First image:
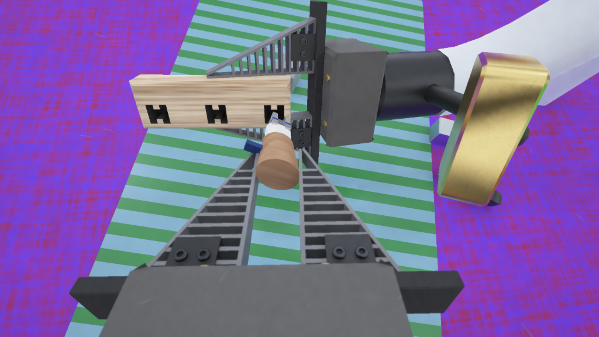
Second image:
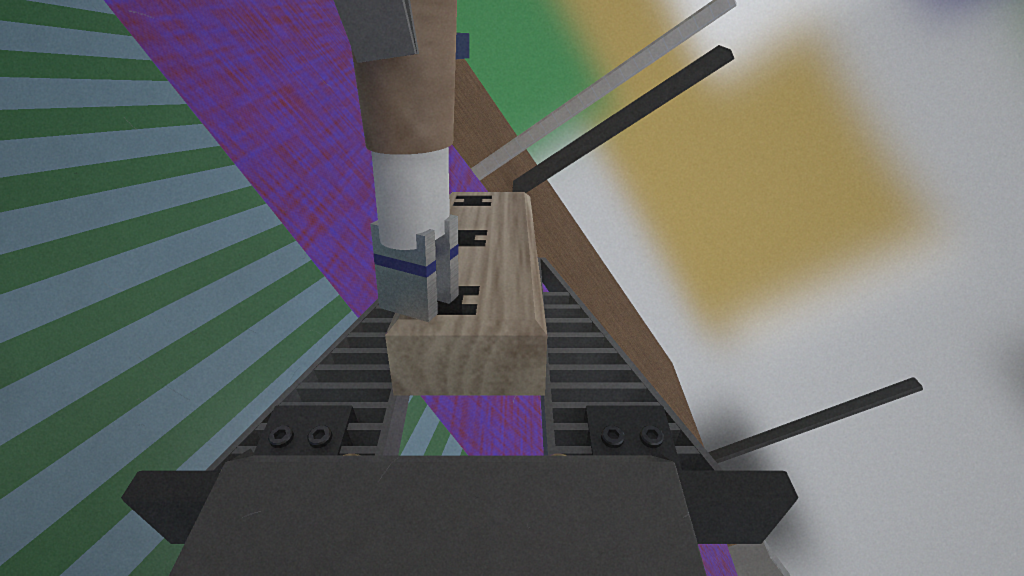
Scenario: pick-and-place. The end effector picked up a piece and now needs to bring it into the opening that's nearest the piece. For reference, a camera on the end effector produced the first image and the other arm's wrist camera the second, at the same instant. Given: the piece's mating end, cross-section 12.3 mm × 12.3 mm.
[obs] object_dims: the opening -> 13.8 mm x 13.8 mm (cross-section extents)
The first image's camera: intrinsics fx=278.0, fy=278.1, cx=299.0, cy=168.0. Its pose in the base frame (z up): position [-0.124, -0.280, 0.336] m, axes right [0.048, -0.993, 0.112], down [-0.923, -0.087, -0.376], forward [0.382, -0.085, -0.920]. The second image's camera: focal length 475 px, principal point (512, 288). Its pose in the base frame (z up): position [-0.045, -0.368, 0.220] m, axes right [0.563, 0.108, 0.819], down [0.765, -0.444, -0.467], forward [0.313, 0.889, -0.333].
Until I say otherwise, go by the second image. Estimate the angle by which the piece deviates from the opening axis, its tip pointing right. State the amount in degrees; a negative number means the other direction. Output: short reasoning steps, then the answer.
Tip at (420, 302)
30 mm back along its center line: (412, 166)
If it were straight, that would be at (406, 164)
The difference has a component of 5.9 px right
At about 5.37 px/mm, that's 5.9 / 5.37 = 1.1 mm
Its rear end leans asin(1.1 / 30) = 2° that way, so its tip points left
Answer: -2
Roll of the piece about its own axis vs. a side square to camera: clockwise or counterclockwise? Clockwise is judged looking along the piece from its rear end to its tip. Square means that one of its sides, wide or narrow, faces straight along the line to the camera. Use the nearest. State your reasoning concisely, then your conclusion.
Across its tip, its midline runs from (397, 296) to (443, 309)
Square to the camera, that would run from (392, 304) to (446, 301)
So it's rolled about 35° clockwise
Answer: clockwise
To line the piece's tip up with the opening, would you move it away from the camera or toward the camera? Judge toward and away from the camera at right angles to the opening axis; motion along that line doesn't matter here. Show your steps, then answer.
The second image: tip at (420, 302), opening at (447, 299)
The first image: tip at (278, 122), opening at (274, 114)
Let g be the gap along the axis, d the offset away from the second image's camera, and s the offset to the right in the second image
s ≈ -6.0 mm
In the second image it looks -0.2 mm out along the axis: 0.89 g + 0.46 d + 0.01 s = -0.2
In the first image it looks 3.4 mm across the axis (right is positive): -0.94 d - 0.34 s = 3.4
Solving: g = 0.6 mm, d = -1.4 mm
Answer: away
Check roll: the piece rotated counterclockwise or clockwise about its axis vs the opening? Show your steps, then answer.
Across its tip, its midline runs from (397, 296) to (443, 309)
Matched to the opening, that would run from (393, 301) to (446, 303)
So it's rolled about 24° clockwise
Answer: clockwise
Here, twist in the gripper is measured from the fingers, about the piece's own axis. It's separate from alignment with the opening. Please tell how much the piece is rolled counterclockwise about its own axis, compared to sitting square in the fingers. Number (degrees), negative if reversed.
-25
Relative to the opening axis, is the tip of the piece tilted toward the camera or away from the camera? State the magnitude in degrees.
3° away
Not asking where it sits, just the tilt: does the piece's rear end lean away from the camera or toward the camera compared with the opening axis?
toward
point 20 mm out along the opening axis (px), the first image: (272, 126)
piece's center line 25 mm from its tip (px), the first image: (278, 137)
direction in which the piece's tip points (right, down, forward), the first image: [-0.07, -0.51, 0.86]
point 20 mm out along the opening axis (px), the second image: (441, 213)
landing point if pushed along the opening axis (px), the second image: (420, 305)
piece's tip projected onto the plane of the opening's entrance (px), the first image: (278, 122)
